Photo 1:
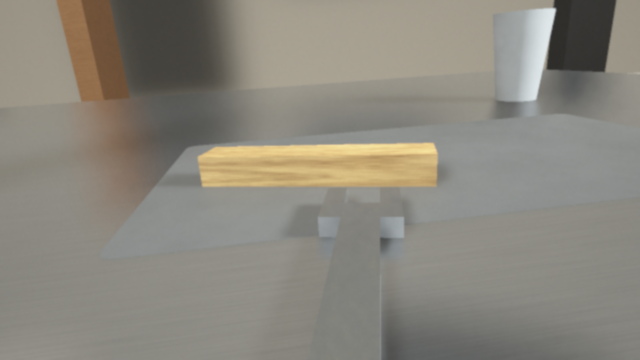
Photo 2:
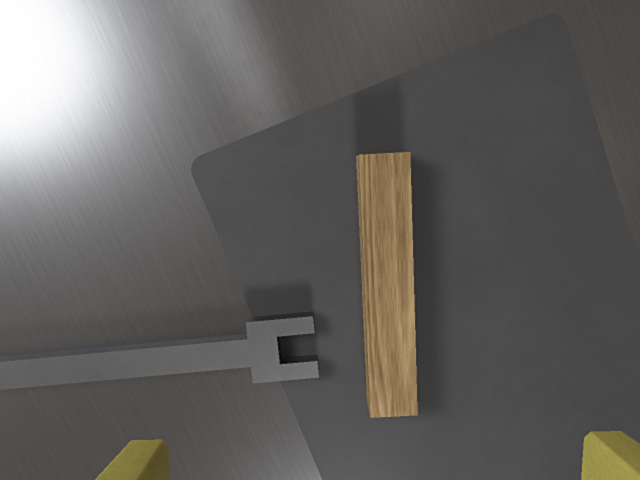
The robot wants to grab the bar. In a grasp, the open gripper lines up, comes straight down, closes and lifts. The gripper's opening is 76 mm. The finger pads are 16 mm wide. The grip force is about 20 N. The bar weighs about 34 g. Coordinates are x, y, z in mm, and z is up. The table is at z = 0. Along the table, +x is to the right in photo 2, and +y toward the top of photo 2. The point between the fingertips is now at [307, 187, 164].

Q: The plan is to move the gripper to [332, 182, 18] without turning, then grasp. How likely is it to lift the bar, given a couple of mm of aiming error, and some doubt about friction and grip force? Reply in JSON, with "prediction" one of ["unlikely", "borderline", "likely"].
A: {"prediction": "borderline"}
